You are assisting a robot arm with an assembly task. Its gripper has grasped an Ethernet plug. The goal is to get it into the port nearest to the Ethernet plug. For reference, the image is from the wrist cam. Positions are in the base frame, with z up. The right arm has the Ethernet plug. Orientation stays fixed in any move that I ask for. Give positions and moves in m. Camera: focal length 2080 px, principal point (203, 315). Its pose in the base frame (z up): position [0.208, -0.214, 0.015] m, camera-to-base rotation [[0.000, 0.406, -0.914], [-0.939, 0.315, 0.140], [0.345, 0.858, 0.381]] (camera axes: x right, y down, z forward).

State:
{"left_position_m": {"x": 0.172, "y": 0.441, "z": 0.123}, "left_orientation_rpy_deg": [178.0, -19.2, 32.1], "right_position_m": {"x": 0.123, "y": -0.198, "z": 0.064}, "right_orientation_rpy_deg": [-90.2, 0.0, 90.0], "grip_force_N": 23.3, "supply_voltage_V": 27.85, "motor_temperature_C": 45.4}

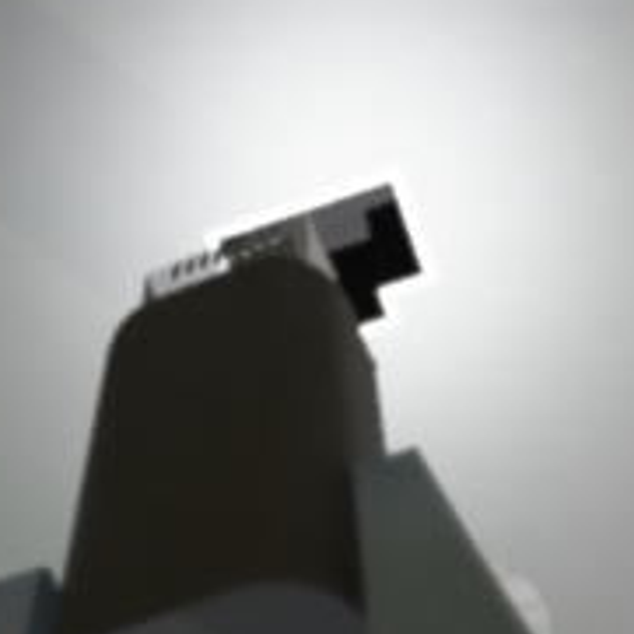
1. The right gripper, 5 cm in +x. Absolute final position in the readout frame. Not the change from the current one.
{"x": 0.173, "y": -0.198, "z": 0.064}

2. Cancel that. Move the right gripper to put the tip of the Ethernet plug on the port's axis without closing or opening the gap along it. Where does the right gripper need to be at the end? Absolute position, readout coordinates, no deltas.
{"x": 0.123, "y": -0.203, "z": 0.064}
